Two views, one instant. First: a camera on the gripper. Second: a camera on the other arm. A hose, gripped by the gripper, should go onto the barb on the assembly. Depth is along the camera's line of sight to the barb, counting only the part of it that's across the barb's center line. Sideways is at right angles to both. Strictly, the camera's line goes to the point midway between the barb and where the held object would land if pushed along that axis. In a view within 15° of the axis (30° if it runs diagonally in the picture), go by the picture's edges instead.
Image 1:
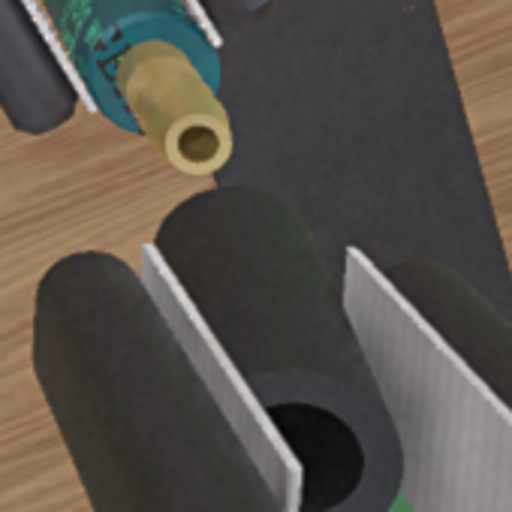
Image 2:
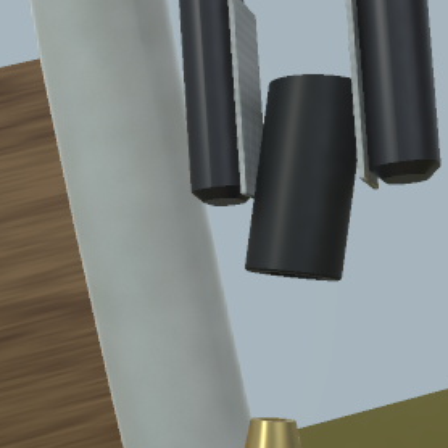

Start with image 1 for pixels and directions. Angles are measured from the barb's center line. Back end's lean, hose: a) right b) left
b
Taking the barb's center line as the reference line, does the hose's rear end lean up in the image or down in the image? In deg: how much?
down, 1.6 degrees
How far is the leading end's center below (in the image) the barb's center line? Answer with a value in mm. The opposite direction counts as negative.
+1
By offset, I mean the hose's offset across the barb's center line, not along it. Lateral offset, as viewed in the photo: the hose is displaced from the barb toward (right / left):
Left
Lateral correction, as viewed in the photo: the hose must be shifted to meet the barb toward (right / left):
Right
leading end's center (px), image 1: [233, 258]
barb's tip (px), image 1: [198, 144]
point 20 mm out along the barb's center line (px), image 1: [258, 237]
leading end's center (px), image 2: [292, 275]
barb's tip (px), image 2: [273, 419]
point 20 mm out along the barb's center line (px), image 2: [273, 283]
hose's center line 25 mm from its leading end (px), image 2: [314, 107]
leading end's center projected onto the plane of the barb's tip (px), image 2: [291, 419]
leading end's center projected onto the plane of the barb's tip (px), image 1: [173, 157]
